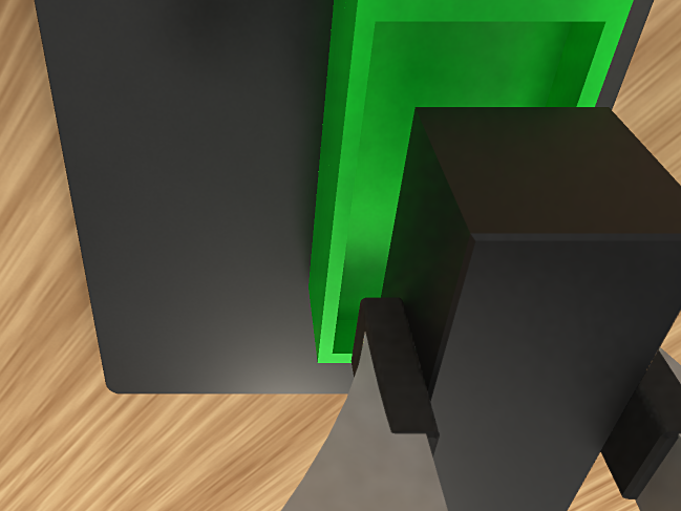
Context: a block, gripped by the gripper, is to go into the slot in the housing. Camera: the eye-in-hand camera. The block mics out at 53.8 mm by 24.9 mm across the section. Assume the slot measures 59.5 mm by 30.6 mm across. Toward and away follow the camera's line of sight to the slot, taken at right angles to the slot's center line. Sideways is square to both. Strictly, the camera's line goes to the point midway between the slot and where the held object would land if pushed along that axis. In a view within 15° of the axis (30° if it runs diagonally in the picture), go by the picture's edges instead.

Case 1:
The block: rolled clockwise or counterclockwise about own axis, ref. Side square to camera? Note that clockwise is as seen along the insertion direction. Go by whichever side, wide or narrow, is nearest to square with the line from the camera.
clockwise
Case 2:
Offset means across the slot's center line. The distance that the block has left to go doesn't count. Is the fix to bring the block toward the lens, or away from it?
Toward the lens, 4.4 mm.
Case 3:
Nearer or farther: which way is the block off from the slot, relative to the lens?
Farther
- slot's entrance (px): (443, 217)
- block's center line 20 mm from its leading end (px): (498, 363)
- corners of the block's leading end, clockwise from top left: (417, 109), (601, 109), (496, 394), (365, 394)
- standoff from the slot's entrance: 10.3 mm
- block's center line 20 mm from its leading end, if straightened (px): (497, 363)
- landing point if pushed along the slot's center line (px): (449, 239)
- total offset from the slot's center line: 4.5 mm
